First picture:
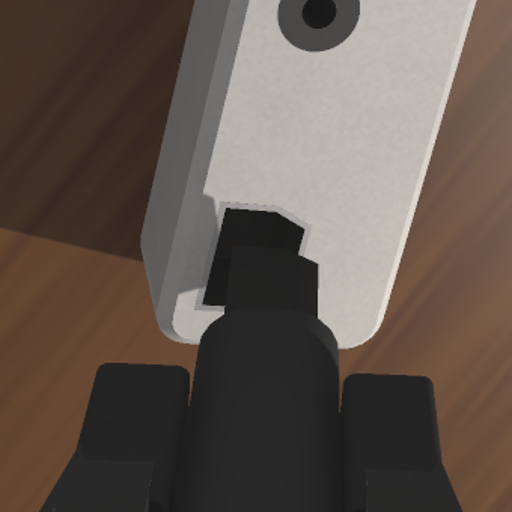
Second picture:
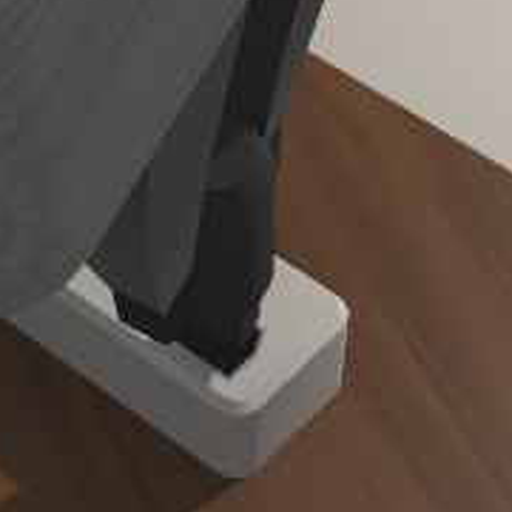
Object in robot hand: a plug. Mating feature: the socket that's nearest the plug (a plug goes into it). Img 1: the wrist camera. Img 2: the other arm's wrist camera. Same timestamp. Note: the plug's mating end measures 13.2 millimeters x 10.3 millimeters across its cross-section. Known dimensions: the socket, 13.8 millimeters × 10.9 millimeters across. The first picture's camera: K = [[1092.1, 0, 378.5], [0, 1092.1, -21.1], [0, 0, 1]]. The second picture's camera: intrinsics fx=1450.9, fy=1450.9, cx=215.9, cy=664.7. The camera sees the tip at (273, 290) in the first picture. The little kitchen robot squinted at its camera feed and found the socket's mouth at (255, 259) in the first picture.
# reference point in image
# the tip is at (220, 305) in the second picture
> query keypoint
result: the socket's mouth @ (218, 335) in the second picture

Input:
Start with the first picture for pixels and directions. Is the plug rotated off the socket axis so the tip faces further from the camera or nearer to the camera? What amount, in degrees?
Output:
Nearer, 1°
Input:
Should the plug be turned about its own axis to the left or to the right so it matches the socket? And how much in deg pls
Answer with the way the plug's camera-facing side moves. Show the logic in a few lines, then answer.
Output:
Across its tip, its midline runs from (230, 288) to (315, 292)
Matched to the socket, that would run from (231, 282) to (314, 299)
So it's rolled about 11° to the left
Final answer: Right, 11°
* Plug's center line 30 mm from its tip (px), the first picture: (258, 499)
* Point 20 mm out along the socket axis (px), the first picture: (292, 356)
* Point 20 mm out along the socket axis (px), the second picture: (217, 252)
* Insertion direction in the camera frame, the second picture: [0.00, 0.44, 0.90]
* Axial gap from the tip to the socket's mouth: 7.0 mm
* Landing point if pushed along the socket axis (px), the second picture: (220, 333)
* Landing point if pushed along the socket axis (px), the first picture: (261, 259)
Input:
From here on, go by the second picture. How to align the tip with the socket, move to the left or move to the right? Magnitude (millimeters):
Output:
Left, 0.5 mm
